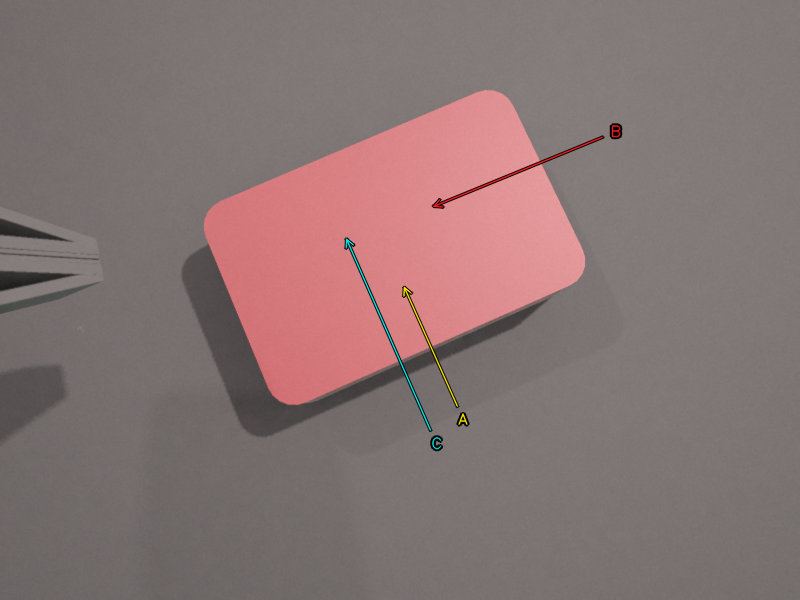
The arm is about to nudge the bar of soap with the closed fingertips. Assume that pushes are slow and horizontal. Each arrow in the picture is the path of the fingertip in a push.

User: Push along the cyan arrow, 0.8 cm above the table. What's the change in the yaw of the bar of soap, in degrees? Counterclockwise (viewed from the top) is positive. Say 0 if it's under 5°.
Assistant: -43

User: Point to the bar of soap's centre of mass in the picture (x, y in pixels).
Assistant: (394, 252)
